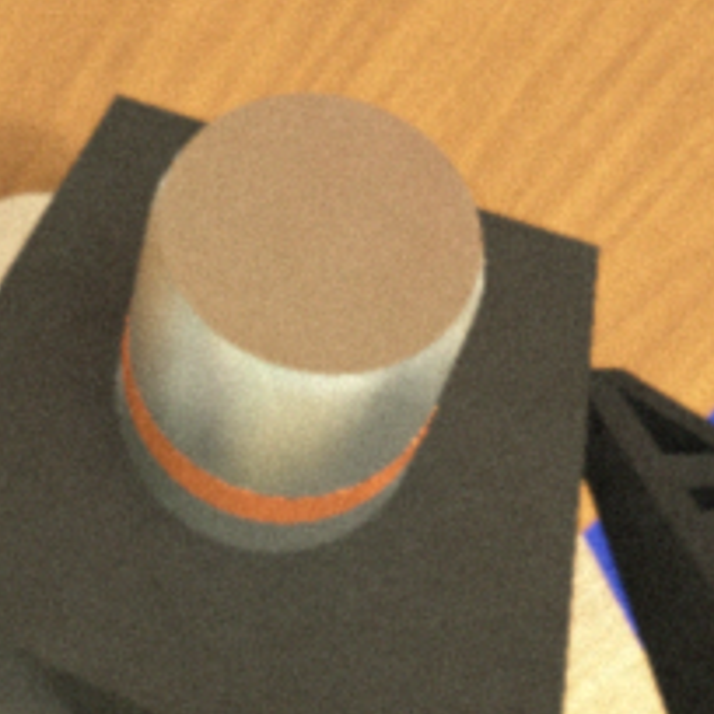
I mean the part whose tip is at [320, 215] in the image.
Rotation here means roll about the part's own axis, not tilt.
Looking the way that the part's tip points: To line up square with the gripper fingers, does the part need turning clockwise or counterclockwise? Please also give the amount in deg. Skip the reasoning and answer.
26° clockwise
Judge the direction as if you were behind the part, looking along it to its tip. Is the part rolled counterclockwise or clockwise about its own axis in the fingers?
Counterclockwise
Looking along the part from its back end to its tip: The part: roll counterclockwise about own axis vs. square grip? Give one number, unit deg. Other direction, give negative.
26
